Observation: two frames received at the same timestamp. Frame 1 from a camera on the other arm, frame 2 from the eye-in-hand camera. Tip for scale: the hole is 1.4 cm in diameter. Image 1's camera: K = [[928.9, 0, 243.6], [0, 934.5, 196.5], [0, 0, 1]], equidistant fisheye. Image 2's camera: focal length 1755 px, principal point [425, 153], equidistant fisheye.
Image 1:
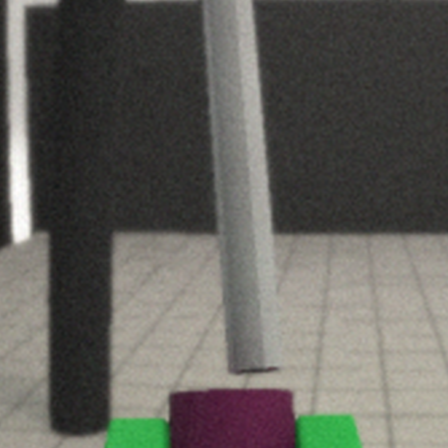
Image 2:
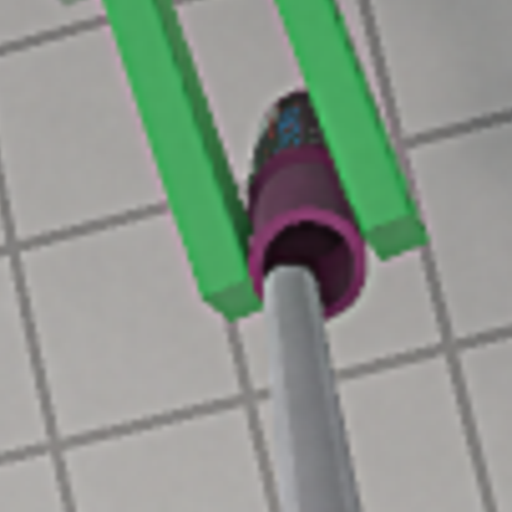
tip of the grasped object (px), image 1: [256, 371]
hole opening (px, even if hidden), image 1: [231, 393]
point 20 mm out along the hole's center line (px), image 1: [229, 256]
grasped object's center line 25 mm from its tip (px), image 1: [243, 205]
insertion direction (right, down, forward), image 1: [0.02, 0.96, -0.28]
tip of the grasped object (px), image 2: [290, 292]
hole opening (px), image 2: [308, 266]
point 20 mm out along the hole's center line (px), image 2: [308, 305]
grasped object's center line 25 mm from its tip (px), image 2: [296, 340]
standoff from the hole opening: 3.3 mm
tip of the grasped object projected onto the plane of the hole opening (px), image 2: [290, 285]
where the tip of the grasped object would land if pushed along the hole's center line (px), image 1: [256, 394]
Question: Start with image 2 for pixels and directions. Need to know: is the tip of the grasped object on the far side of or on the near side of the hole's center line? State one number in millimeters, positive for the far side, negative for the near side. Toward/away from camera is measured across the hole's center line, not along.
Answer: 3.0
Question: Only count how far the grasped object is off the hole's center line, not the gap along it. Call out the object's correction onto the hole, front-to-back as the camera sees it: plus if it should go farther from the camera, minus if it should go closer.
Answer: -3.0 mm
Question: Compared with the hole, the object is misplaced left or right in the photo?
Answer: Left
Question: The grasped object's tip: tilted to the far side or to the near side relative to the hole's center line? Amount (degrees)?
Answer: 1° to the far side
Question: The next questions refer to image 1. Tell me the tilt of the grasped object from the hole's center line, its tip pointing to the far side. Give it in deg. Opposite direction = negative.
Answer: 0
